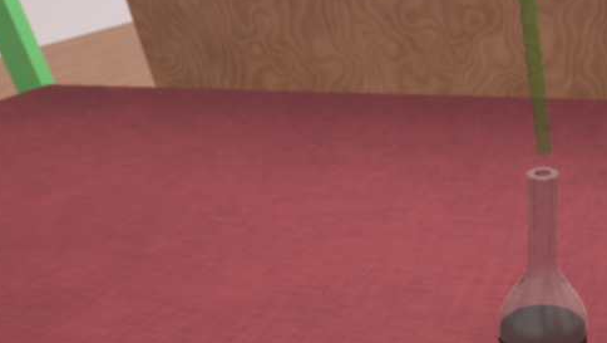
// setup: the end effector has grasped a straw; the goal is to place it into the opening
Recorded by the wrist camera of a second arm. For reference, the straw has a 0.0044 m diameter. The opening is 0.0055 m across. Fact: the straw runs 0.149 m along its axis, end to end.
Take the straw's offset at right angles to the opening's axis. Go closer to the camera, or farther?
Farther.
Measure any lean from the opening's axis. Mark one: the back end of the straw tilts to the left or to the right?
left
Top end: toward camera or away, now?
toward
